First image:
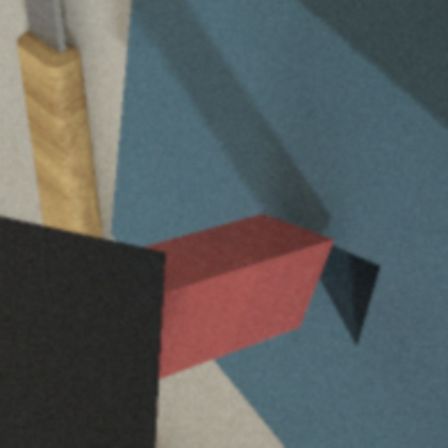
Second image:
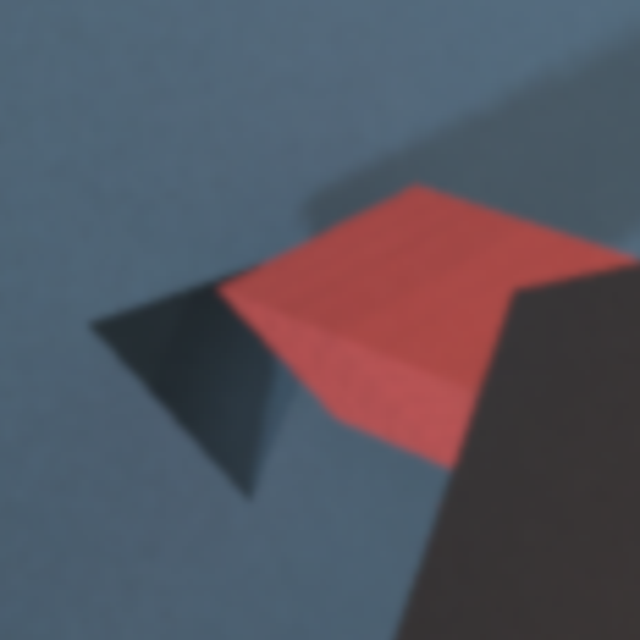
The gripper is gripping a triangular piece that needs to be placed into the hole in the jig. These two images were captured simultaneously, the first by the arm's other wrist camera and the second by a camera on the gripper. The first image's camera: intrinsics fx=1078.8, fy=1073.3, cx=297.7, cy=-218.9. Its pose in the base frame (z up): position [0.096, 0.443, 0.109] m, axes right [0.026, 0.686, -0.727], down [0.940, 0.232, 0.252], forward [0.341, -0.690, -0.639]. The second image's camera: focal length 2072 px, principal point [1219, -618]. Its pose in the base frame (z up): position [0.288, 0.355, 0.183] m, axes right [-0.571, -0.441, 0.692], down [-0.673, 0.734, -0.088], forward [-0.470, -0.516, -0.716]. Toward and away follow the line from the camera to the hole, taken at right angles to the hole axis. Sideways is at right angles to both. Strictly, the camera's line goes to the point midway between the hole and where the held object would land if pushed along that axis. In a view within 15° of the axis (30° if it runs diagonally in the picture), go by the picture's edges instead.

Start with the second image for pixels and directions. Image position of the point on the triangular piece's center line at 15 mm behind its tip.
[464, 349]
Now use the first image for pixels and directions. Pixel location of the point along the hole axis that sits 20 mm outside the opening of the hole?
[231, 365]
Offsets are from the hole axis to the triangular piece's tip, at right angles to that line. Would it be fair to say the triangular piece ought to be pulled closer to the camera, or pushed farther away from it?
pulled
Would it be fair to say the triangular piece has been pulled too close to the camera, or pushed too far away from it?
pushed
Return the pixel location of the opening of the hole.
[341, 279]
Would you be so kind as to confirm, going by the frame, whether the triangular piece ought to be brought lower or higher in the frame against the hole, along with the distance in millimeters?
Lower, 5.4 mm
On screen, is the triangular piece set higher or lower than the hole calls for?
higher
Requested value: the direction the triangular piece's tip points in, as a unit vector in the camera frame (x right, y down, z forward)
[0.77, 0.03, 0.64]
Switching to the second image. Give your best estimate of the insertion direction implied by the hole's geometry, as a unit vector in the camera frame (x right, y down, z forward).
[-0.69, 0.09, 0.72]
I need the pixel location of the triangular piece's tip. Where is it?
[321, 293]
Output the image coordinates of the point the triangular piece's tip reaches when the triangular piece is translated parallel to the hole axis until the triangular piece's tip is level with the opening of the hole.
[308, 286]
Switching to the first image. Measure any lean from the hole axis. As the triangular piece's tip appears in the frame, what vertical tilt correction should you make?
Tip tilted up
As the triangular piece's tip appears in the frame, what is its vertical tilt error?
Tip tilted down
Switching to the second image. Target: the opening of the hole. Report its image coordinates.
[236, 350]
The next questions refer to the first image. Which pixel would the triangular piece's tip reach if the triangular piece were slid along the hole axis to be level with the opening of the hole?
[313, 249]
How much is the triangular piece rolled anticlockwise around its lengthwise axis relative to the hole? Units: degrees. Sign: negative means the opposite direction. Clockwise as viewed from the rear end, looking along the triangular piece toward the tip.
3
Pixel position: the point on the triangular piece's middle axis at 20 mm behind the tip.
[182, 296]
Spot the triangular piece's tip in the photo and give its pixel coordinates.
[301, 258]
